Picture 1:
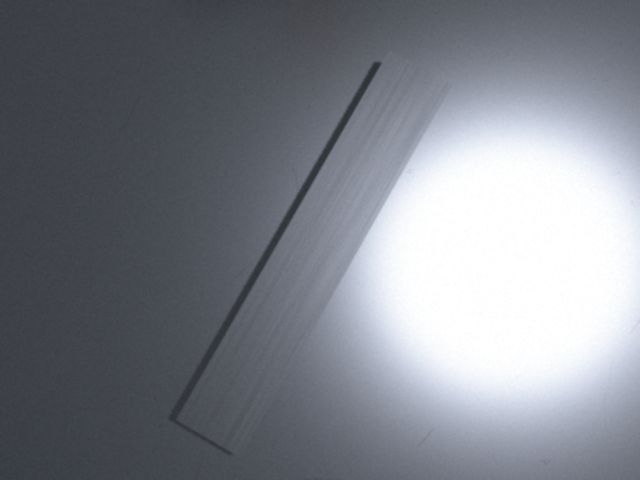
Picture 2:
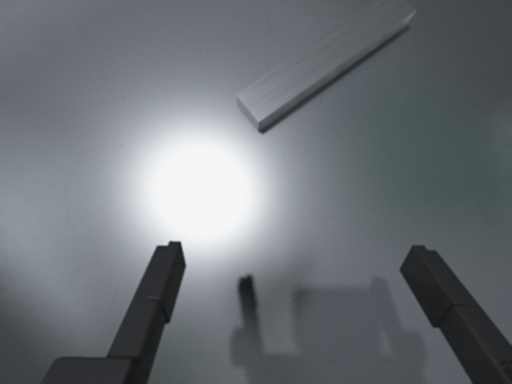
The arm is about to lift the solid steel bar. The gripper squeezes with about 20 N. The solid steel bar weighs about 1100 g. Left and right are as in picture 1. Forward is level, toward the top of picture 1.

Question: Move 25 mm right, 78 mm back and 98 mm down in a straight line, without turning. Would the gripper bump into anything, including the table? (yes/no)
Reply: no
